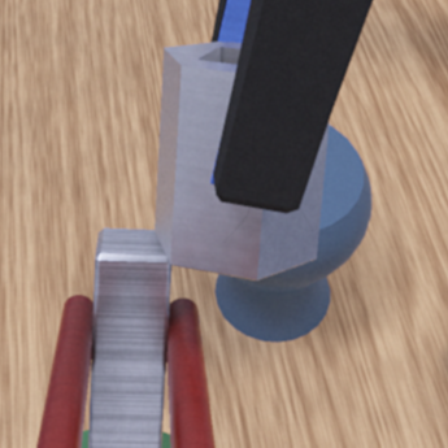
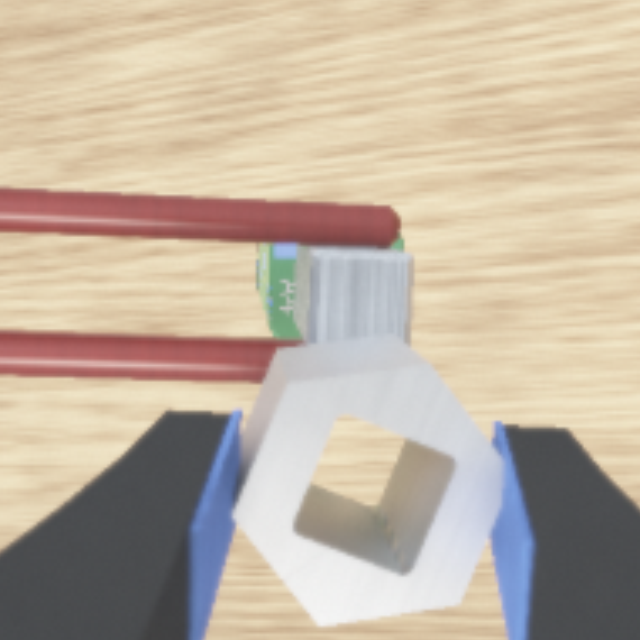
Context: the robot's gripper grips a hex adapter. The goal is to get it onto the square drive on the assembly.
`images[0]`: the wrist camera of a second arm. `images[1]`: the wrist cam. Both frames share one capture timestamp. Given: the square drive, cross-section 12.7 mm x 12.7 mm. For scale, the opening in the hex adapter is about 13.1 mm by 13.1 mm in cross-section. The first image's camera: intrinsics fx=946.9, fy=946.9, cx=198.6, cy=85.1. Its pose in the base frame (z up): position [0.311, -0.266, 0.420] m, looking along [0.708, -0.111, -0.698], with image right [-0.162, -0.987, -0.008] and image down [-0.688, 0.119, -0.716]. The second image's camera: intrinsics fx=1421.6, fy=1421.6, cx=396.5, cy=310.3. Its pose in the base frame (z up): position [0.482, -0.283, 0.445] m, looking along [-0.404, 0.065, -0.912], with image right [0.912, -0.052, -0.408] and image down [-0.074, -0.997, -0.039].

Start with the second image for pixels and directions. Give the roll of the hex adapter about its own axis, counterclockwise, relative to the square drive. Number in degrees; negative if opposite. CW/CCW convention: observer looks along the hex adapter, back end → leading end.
-20
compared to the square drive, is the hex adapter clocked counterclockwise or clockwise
clockwise
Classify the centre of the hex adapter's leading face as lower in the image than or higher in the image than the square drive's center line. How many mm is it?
lower, 16.7 mm
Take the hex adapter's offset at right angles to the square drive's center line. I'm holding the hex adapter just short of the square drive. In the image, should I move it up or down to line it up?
up
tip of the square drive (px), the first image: (134, 241)
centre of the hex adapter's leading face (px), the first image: (233, 245)
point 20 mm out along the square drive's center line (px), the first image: (139, 127)
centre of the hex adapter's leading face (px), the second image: (348, 440)
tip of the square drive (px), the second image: (361, 303)
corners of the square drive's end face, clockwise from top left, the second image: (319, 257), (407, 261), (403, 349), (315, 346)
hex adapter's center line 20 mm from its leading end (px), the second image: (363, 471)
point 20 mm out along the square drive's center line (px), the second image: (378, 317)
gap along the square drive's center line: 0.2 mm
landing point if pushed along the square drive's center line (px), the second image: (348, 440)
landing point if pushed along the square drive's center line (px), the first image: (233, 246)
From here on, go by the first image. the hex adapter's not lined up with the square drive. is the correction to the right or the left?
to the left
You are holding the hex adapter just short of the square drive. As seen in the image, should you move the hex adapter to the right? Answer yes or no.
No
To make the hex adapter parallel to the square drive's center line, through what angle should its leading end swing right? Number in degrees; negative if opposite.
0
